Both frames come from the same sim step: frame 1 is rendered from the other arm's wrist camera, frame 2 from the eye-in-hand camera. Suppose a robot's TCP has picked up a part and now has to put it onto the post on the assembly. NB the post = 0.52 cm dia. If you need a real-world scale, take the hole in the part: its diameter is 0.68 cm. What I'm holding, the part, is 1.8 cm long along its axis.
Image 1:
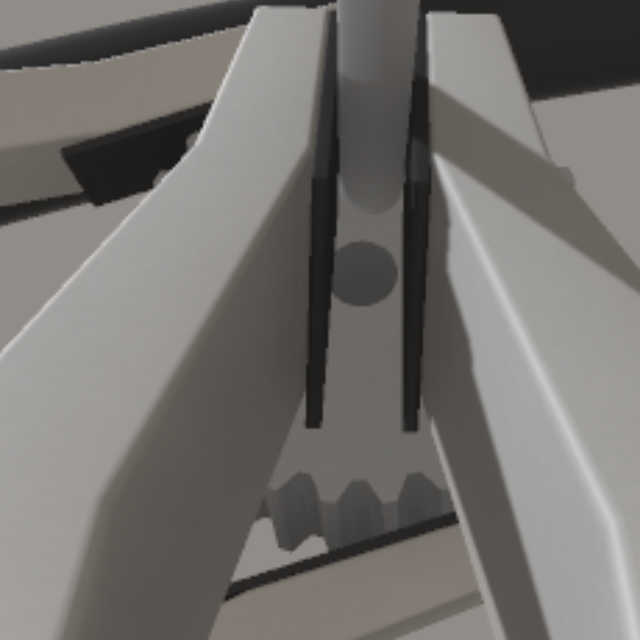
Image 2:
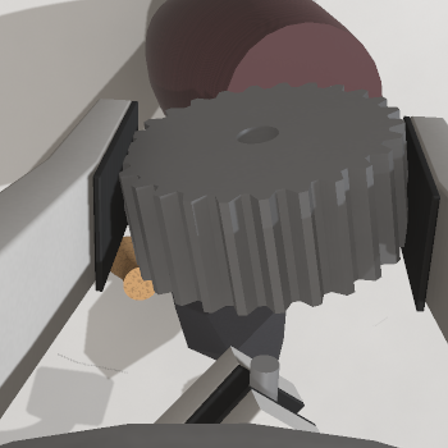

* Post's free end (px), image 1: [371, 184]
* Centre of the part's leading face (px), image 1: [361, 273]
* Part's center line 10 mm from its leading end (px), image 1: [365, 317]
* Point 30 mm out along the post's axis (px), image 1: [367, 279]
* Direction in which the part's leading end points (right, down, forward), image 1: [-0.05, -0.45, -0.89]
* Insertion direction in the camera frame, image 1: [-0.01, -0.29, -0.96]
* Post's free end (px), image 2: [265, 363]
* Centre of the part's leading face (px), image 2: [272, 236]
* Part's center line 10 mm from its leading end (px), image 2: [264, 182]
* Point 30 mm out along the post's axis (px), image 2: [274, 214]
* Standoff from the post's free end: 26.2 mm
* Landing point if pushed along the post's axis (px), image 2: [263, 366]
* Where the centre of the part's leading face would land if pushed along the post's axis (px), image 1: [364, 188]
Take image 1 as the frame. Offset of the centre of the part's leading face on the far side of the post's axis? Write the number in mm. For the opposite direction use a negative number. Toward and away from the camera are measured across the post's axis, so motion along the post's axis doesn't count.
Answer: -0.4
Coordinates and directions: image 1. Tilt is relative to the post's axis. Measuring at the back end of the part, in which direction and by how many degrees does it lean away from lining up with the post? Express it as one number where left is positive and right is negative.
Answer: -3°
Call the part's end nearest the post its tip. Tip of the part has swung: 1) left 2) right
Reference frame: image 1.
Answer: 1
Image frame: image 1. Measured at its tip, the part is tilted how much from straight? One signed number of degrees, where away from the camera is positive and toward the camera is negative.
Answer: +10°
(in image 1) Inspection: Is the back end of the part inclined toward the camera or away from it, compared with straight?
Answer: The back end is inclined 10° toward the camera.
